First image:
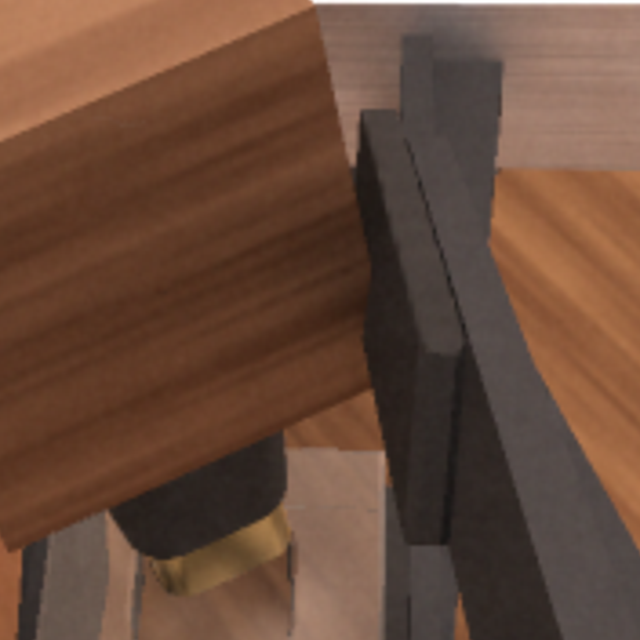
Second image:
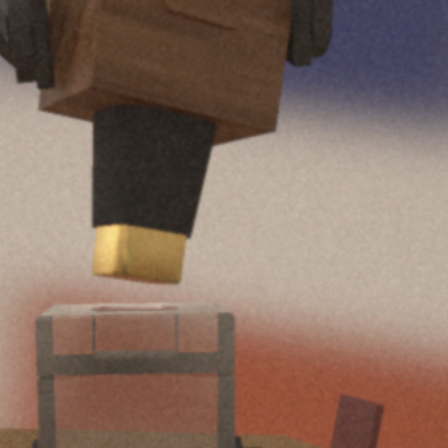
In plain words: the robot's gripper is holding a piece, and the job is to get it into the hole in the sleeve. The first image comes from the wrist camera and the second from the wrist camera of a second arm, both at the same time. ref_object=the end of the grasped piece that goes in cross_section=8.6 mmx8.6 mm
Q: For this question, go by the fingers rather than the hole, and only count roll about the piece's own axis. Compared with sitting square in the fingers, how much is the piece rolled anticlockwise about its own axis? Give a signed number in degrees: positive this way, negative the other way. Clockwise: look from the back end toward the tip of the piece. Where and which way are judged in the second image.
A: 21.3
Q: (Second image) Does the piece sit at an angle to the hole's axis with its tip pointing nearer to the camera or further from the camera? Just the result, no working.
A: nearer
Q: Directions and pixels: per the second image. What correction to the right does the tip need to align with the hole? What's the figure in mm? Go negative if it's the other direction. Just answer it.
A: -0.1
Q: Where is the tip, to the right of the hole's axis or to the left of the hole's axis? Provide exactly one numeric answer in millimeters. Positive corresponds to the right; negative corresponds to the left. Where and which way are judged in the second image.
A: 0.1
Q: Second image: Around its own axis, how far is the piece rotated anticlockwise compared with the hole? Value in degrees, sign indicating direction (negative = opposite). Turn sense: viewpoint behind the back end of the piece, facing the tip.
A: 25.5
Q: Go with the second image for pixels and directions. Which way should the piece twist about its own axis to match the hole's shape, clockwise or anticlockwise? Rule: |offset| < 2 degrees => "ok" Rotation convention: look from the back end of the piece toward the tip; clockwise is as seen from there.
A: clockwise
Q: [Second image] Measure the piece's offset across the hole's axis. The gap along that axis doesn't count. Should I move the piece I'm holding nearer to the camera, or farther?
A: I should move it farther.
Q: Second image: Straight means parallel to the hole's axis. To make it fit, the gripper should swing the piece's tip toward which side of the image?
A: Right
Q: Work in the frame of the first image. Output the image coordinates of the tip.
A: x=209, y=523
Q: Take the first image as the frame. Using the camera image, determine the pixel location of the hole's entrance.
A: x=212, y=581
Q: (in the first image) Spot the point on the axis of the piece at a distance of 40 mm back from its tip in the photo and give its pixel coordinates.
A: x=59, y=98
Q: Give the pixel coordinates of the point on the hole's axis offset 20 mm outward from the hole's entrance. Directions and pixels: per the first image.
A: x=198, y=379
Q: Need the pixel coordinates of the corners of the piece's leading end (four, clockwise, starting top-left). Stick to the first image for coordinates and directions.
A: x=126, y=499, x=244, y=445, x=296, y=548, x=173, y=605
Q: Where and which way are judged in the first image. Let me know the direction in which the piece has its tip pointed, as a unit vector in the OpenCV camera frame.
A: [0.21, 0.67, 0.71]
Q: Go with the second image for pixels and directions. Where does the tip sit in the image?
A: x=135, y=279
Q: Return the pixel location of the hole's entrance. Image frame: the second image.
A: x=134, y=308
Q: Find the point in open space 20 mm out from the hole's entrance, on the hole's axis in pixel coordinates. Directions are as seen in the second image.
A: x=131, y=132
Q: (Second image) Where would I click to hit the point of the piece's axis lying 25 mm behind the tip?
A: x=162, y=58
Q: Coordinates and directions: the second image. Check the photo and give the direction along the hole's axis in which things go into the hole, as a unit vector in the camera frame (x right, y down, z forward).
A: [0.02, 0.99, 0.14]
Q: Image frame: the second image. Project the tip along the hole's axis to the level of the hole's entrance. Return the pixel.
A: x=136, y=309
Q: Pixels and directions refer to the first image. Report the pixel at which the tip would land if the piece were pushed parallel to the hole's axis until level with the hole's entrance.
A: x=212, y=554
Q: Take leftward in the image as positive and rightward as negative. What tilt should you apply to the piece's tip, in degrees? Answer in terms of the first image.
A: 8.4°
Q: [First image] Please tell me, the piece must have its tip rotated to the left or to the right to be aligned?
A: To the left.
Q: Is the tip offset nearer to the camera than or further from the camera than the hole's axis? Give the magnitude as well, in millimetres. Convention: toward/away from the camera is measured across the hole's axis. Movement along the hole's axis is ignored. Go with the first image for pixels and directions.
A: further, 2.0 mm
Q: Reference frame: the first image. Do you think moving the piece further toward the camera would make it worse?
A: No
